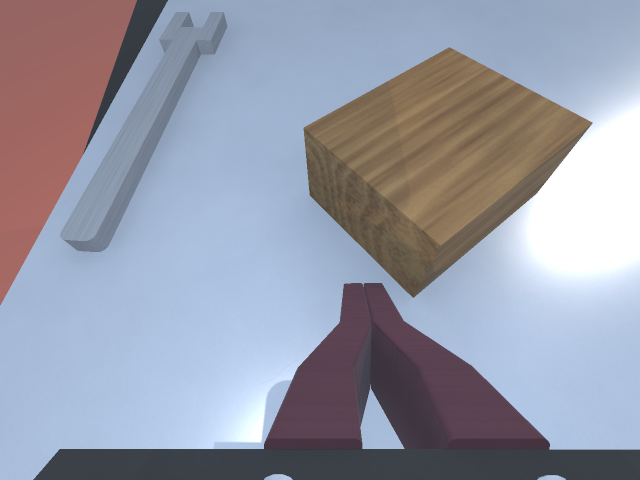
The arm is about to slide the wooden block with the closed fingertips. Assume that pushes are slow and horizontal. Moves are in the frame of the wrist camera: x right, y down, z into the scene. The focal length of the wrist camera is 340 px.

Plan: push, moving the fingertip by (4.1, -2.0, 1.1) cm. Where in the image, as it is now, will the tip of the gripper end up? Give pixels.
(476, 248)

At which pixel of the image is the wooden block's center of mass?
(432, 164)

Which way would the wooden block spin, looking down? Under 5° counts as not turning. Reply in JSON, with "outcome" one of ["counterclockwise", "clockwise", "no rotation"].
{"outcome": "counterclockwise"}
